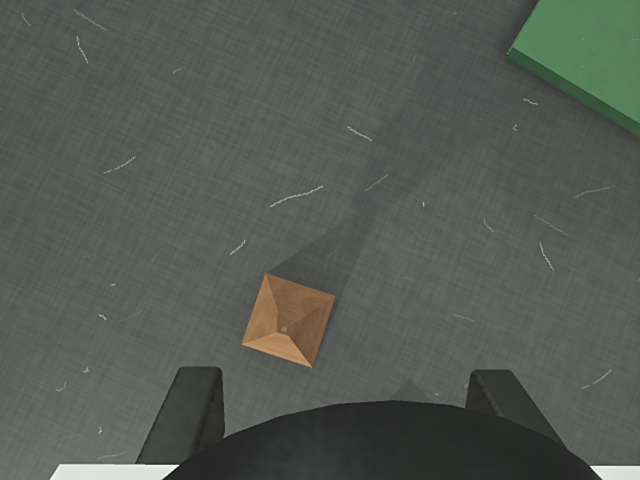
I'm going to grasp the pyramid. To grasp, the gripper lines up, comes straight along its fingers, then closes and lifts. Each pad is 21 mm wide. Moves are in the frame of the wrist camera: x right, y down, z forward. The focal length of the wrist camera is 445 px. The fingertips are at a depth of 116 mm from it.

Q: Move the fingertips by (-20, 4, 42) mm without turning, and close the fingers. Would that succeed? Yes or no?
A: No

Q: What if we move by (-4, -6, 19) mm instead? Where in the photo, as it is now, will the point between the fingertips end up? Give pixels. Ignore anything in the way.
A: (328, 355)

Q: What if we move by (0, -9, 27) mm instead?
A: (340, 341)
